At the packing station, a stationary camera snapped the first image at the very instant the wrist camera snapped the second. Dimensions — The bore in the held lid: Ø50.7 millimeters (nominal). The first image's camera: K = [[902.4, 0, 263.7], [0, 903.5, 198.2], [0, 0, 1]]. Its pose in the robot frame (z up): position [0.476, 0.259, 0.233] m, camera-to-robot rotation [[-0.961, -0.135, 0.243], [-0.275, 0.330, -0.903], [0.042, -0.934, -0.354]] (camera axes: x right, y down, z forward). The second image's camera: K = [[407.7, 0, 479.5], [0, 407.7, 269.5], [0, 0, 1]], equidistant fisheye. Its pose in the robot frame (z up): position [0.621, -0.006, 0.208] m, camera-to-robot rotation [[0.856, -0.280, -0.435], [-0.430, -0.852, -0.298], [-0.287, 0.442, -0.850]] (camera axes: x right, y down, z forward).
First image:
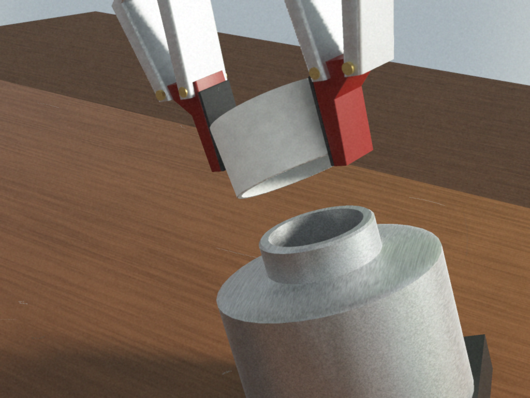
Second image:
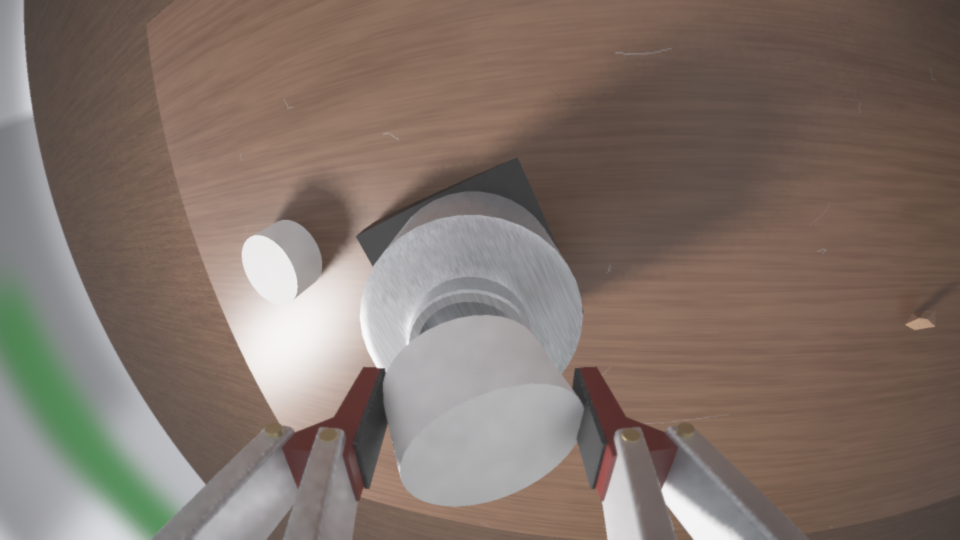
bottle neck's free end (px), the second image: (469, 349)
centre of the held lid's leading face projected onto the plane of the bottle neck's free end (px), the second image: (467, 347)
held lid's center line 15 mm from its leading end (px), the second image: (480, 416)
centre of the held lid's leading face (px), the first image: (300, 173)
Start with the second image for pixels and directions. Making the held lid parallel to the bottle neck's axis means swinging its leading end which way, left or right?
right
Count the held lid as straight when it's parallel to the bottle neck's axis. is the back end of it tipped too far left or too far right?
right
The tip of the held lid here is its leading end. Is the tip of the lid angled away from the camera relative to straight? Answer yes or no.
no
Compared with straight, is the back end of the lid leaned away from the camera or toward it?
Away from the camera
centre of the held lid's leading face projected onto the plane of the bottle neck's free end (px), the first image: (315, 228)
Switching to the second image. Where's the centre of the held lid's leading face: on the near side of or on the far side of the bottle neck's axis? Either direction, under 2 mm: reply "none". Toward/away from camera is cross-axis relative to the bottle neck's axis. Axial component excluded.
none
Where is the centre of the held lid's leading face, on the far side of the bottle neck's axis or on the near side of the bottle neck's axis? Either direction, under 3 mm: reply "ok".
ok
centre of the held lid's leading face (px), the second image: (465, 383)
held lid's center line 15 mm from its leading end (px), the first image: (286, 138)
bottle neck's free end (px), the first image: (315, 227)
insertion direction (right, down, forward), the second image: [0.00, -0.33, 0.94]
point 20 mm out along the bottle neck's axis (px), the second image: (468, 379)
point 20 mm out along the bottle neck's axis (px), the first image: (303, 181)
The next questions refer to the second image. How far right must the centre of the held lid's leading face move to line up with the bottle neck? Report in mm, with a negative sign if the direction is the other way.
1.0
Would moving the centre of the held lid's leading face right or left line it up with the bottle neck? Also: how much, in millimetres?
right, 1.0 mm
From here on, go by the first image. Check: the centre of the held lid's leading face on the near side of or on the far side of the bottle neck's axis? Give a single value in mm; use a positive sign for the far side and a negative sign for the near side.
-1.5
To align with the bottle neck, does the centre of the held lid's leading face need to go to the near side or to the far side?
far side
